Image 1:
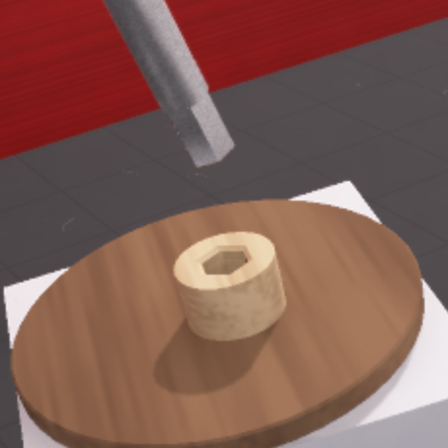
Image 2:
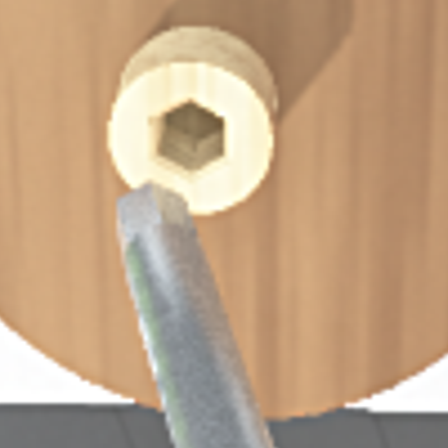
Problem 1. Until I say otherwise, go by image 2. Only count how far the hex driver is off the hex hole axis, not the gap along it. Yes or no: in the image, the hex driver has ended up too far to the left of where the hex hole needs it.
Yes
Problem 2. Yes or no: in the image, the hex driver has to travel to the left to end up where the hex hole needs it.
No
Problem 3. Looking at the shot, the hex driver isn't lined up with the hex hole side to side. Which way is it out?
Left
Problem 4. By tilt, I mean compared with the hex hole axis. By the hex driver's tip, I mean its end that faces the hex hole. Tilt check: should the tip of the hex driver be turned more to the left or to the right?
right
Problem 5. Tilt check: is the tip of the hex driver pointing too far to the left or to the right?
left
